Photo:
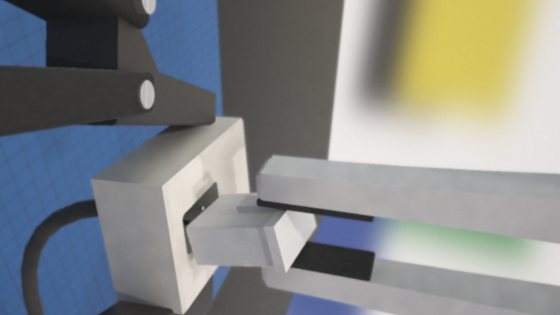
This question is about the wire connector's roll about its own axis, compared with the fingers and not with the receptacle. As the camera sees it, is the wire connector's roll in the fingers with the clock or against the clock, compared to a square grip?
with the clock

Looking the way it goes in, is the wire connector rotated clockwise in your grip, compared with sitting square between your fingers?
Yes

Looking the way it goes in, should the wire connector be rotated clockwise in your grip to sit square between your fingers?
No

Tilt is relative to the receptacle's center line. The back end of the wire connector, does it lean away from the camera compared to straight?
No

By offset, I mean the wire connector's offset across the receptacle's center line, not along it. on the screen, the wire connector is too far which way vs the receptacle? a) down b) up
a

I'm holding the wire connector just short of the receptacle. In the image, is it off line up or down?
down

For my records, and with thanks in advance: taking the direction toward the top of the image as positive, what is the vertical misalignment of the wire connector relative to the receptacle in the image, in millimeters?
-2 mm

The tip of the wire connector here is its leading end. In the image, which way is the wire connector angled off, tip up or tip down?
Tip down
